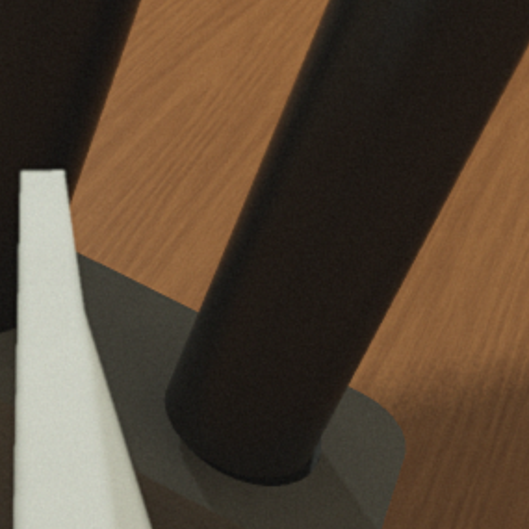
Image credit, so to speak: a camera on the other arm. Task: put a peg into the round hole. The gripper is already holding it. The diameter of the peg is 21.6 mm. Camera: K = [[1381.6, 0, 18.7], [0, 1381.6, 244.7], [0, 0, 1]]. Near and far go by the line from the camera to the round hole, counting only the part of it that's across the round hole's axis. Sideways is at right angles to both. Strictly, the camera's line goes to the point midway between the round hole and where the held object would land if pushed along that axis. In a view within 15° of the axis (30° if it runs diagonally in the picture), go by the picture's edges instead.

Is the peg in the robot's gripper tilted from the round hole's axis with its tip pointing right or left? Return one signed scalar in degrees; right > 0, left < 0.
+1

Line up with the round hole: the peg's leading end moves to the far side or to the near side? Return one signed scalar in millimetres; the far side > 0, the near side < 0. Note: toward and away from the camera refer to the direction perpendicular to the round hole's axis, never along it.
+1.6

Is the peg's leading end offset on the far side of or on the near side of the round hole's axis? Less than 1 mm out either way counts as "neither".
Near side
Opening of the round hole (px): (246, 423)
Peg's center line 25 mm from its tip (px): (303, 282)
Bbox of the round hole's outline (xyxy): [170, 366, 320, 486]
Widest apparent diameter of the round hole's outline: 162 px
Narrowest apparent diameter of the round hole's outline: 104 px
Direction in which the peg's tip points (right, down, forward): [-0.23, 0.76, 0.61]
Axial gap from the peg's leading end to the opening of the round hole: 1.9 mm
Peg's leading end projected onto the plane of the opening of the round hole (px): (235, 426)
